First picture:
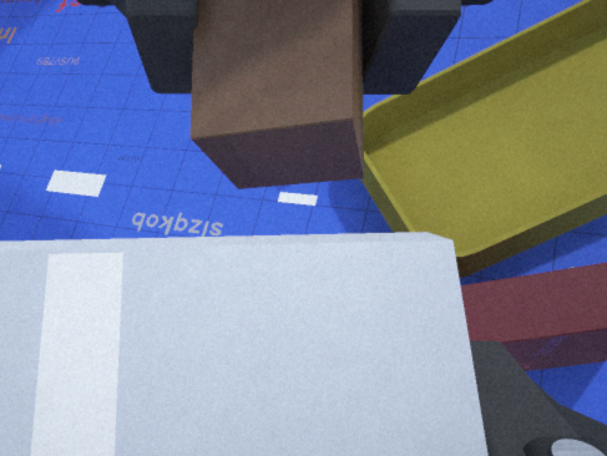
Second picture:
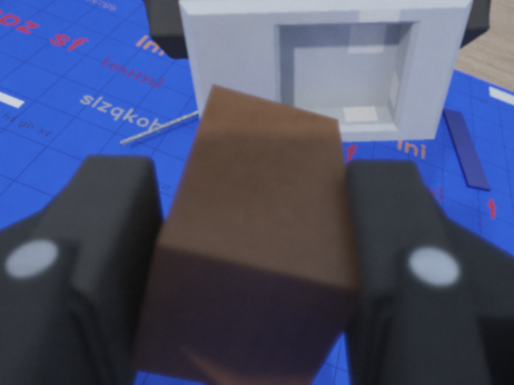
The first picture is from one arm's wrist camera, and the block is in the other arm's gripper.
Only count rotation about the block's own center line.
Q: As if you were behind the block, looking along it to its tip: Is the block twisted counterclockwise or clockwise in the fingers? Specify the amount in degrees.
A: clockwise, 17 degrees
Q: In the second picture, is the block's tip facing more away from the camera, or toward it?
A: away
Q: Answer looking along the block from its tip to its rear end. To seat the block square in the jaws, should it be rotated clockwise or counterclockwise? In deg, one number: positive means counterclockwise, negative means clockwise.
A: -17
